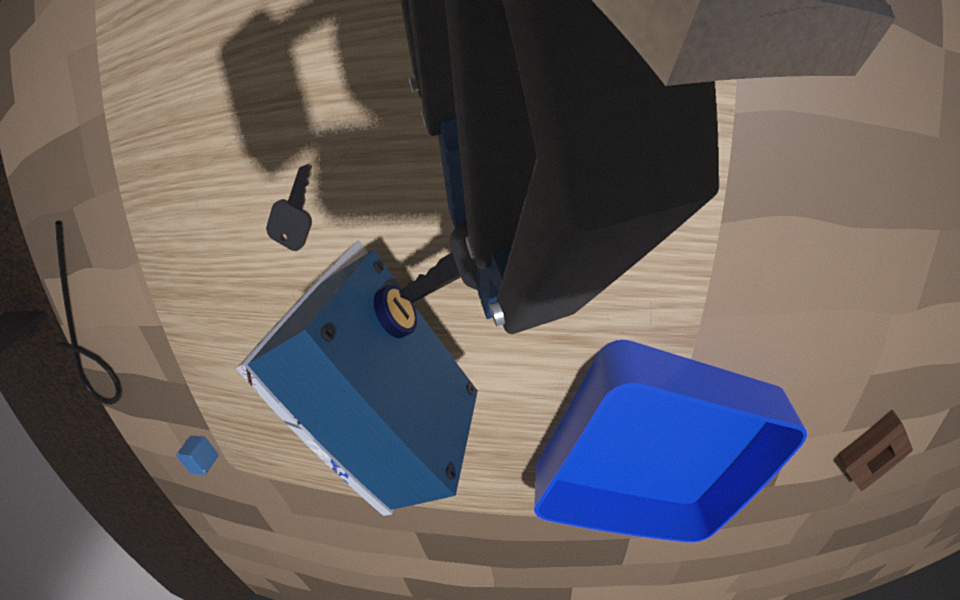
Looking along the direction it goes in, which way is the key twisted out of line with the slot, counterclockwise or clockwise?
It's twisted 42.8° clockwise out of line.

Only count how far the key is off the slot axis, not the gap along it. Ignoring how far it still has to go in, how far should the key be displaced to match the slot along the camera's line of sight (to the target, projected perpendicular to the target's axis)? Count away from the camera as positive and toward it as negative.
+1.3 mm

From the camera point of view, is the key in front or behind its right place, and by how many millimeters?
In front, 1.3 mm

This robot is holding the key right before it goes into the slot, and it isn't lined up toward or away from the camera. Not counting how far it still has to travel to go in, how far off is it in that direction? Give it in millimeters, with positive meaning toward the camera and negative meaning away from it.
+1.3 mm

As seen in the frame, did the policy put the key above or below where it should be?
Above

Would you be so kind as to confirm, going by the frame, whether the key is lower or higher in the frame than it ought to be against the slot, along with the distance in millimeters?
Higher, 4.0 mm

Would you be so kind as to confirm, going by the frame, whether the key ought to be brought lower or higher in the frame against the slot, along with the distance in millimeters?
Lower, 4.0 mm
